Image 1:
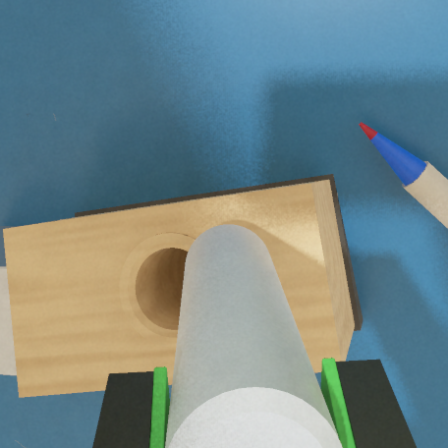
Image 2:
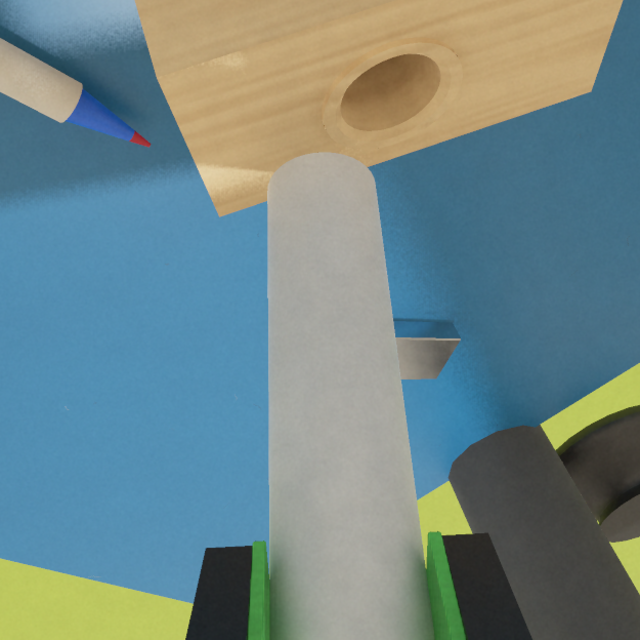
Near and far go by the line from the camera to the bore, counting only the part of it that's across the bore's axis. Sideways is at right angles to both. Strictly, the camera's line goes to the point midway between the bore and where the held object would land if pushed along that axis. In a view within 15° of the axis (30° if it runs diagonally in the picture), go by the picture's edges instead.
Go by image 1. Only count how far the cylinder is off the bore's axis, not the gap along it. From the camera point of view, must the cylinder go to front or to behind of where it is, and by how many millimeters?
To behind, 21.2 mm

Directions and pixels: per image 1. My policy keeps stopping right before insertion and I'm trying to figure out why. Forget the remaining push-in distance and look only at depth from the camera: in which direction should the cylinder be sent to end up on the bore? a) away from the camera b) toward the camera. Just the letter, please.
a

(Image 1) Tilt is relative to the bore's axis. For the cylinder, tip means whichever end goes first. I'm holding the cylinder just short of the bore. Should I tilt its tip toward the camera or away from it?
Toward the camera.

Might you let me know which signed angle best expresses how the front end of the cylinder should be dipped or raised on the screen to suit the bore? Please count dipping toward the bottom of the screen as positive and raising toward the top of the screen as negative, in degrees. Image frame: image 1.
+14°

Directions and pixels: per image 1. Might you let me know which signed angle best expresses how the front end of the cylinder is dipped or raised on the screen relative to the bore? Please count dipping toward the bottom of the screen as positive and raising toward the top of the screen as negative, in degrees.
-14°

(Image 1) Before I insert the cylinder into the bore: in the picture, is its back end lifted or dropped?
Dropped
